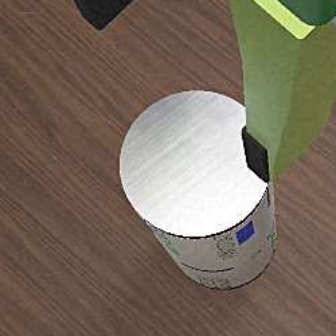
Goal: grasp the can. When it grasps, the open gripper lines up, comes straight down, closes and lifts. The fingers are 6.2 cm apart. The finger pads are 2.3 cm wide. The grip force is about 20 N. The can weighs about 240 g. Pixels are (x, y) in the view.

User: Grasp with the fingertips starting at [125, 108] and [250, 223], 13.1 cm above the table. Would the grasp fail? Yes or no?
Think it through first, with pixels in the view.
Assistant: Way in: clear.
The fingers overlap it by 0.3 cm from their tips.
Width at the pads: 5.2 cm
Once gripped, the pads press on it head-on.
Weight: about 240 g
Center of mass: [212, 206], 0.2 cm horizontally from the middle of where it's gripped
The pads can hold that.
Answer: No
